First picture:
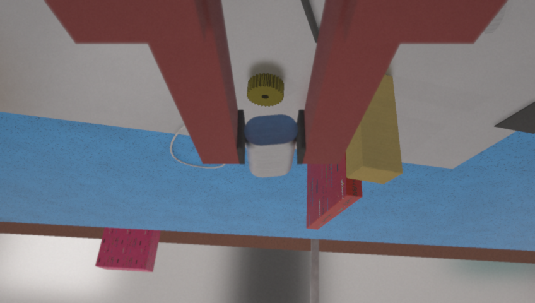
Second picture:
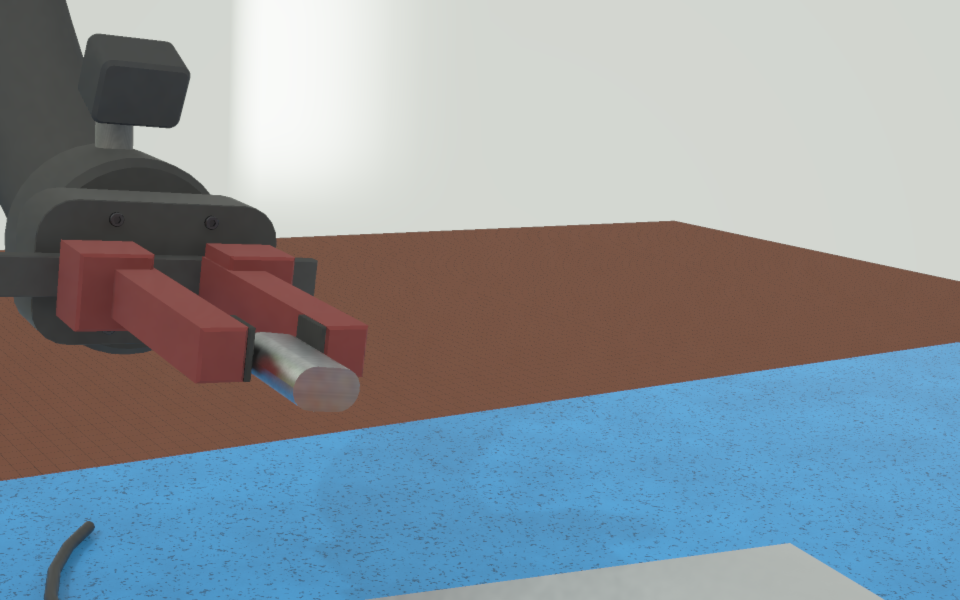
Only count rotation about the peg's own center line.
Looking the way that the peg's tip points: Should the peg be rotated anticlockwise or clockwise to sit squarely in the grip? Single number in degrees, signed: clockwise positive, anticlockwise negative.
5
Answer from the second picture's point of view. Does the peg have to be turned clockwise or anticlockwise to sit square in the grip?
Anticlockwise
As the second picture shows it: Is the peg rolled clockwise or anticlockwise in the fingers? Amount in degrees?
Clockwise, 5 deg
